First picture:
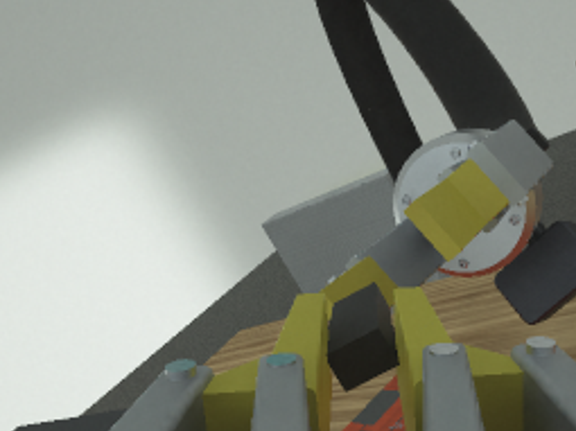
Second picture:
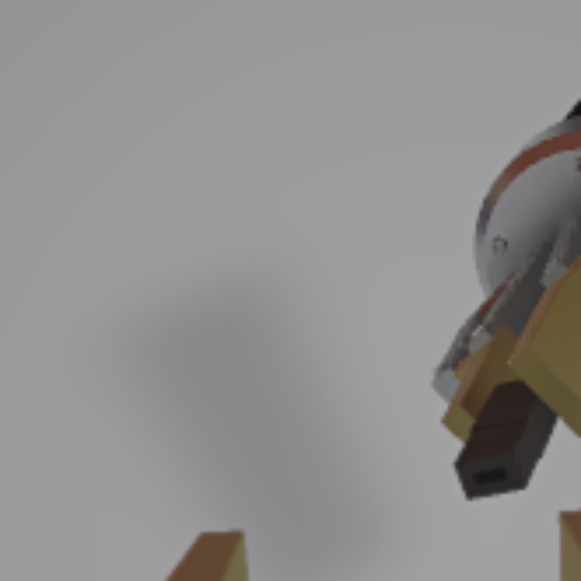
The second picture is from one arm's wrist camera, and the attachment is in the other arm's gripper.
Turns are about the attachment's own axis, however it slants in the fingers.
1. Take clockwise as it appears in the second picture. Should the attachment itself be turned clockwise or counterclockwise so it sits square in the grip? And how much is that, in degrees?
counterclockwise, 25 degrees
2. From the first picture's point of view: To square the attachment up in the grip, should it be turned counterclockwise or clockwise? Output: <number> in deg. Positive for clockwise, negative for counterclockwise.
+25
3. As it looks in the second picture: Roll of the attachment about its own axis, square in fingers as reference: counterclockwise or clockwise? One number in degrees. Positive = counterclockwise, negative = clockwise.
-25
